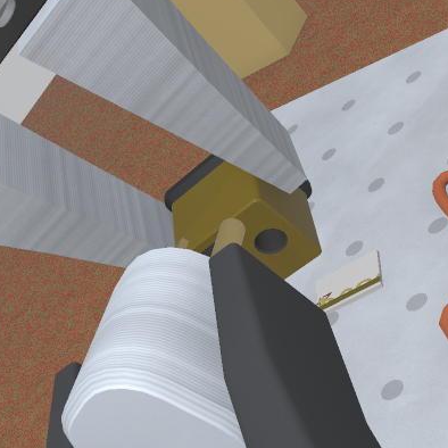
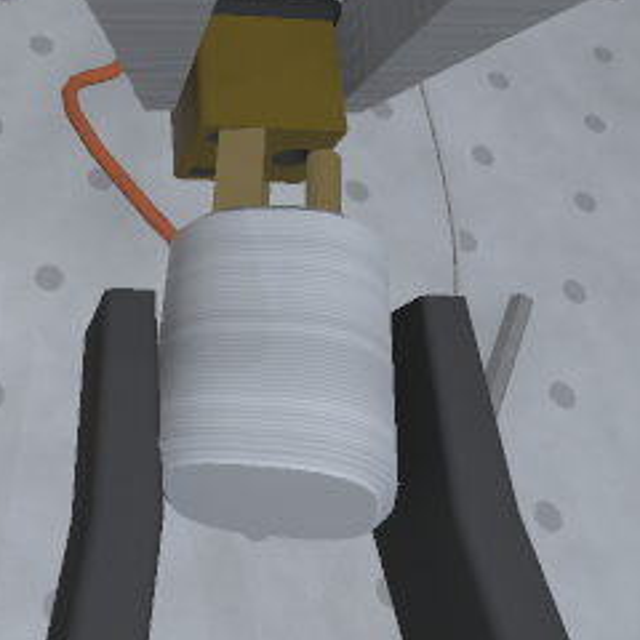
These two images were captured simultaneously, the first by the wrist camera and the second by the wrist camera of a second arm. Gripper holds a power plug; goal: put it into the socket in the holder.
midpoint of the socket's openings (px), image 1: (248, 257)
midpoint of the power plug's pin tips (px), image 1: (219, 246)
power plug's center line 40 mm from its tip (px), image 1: (172, 401)
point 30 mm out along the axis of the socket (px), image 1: (268, 368)
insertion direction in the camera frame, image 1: [0.02, -0.65, 0.76]
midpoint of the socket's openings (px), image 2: (256, 156)
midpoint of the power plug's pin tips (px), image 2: (281, 157)
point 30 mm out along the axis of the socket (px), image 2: (273, 343)
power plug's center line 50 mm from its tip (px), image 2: (267, 504)
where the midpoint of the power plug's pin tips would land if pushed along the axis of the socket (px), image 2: (278, 128)
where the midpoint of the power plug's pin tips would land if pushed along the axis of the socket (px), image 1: (217, 231)

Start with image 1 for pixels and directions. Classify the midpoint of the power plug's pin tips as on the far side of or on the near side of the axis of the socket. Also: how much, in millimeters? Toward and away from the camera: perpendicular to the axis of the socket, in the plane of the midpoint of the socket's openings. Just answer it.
near side, 8.3 mm

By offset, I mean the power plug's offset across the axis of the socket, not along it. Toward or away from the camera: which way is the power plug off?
Toward the camera

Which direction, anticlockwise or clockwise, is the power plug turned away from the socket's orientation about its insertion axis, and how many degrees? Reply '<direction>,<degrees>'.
anticlockwise,20

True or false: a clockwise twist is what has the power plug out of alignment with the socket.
False

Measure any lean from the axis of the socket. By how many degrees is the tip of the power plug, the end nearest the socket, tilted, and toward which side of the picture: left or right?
16° to the right

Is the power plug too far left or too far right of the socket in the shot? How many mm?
Left, 5.3 mm

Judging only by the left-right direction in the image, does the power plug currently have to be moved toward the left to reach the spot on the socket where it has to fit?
No

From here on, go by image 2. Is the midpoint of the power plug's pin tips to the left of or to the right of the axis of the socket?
right

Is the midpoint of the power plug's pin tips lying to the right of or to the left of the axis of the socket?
right

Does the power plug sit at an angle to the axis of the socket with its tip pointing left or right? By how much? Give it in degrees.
right, 6°

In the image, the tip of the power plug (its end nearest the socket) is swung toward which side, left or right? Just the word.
right
